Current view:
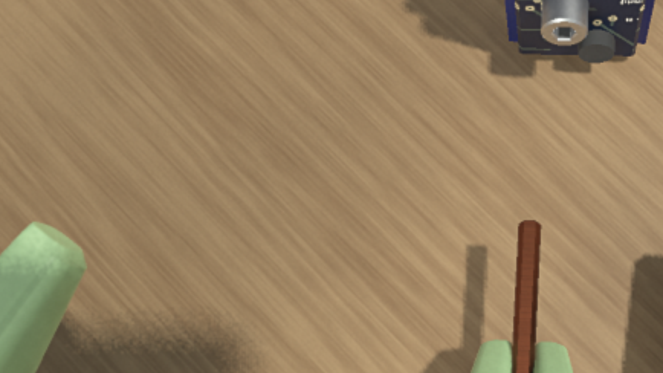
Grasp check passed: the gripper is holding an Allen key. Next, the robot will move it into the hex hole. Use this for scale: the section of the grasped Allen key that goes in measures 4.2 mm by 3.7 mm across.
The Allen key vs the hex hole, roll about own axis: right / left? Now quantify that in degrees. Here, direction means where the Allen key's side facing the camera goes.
Unclear from this view: somewhere between 15 degrees left and 14 degrees right. A closer look or another angle would help.
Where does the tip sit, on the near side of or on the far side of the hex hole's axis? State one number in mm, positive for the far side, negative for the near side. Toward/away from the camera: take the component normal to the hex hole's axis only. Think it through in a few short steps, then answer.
Tip at (529, 222), hex hole at (564, 33)
Gap along the axis ≈ 37.8 mm
Pushed straight in, it lands at (538, 30)
Its miss has a component of 2.2 px to the near side
Scale that way ≈ 2.93 px/mm
Offset = 2.2 / 2.93 = 0.8 mm
Answer: -0.8
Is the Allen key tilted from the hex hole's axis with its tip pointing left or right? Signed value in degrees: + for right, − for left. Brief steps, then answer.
Tip at (529, 222)
20 mm back along its center line: (524, 330)
If it were straight, that would be at (525, 330)
The difference has a component of 0.6 px left
At about 5.55 px/mm, that's 0.6 / 5.55 = 0.1 mm
Its tail end leans asin(0.1 / 20) = 0° that way
Answer: 0
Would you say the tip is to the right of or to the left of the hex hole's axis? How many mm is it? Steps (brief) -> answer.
Tip at (529, 222), hex hole at (564, 33)
Gap along the axis ≈ 37.8 mm
Pushed straight in, it lands at (538, 30)
Its miss has a component of 26.1 px left
Scale that way ≈ 5.25 px/mm
Offset = 26.1 / 5.25 = 5.0 mm
Answer: 5.0 mm left
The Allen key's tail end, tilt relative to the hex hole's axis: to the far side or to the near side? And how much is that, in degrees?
0 degrees
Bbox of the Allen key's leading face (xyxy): [519, 219, 540, 226]
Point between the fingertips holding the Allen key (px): (523, 350)
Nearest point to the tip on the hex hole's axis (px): (556, 225)
